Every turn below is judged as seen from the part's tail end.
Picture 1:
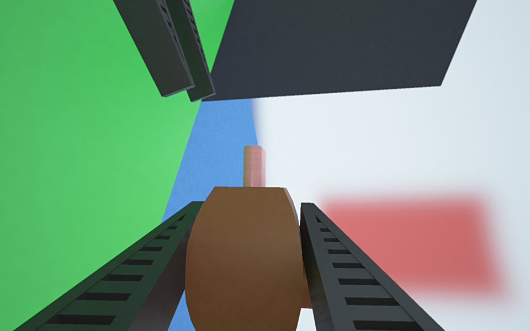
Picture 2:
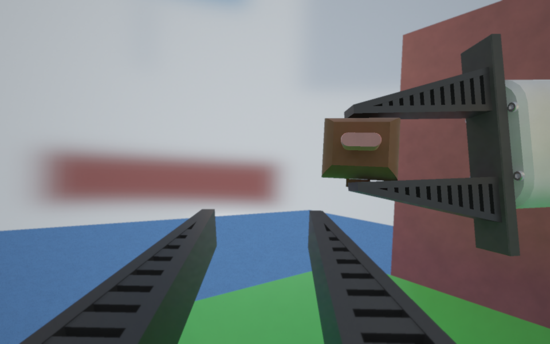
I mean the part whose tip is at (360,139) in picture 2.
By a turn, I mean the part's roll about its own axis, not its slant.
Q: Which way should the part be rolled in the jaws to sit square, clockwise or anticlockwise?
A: clockwise
